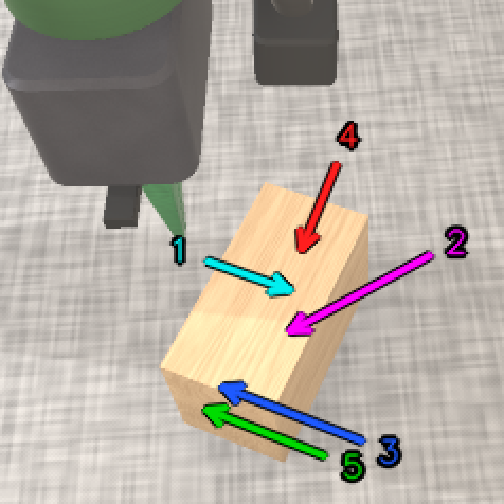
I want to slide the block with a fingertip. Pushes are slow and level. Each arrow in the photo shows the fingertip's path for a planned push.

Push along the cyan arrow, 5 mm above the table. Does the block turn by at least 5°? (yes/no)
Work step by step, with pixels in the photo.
The push goes from (207, 261) to (289, 289).
In the photo, it goes mostly right.
The center of mass is at (274, 321). Projected to the push's height, it's at (279, 346).
The push's line passes above the center of mass.
Pushing right, above the center of mass, turns it clockwise.
Answer: yes
